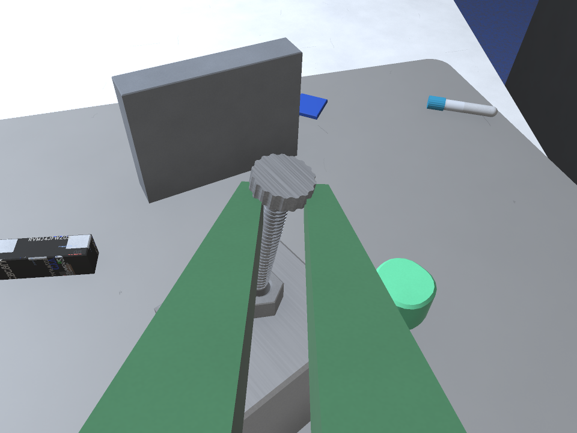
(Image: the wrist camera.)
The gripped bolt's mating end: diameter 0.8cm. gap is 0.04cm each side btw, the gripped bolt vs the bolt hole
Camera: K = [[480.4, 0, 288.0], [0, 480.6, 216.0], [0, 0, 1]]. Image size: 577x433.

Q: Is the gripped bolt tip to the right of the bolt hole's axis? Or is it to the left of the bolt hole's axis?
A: Left
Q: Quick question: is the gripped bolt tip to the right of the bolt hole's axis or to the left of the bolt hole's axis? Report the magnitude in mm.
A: Left, 0.8 mm
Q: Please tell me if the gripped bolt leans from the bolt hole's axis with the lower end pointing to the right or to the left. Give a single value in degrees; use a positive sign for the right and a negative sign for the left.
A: -9.4
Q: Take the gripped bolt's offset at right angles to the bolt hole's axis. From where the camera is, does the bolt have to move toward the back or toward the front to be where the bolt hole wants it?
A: back
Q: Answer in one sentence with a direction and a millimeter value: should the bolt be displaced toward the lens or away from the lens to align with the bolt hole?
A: It should be displaced 6.9 mm away from the lens.
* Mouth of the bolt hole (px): (259, 285)
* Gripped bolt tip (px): (257, 282)
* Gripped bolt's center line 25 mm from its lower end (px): (268, 238)
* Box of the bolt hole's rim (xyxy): [248, 276, 270, 295]
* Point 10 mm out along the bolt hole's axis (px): (259, 270)
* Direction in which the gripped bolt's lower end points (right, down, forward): [-0.19, 0.68, 0.71]
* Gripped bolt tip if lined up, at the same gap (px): (258, 267)
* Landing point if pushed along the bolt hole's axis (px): (257, 300)
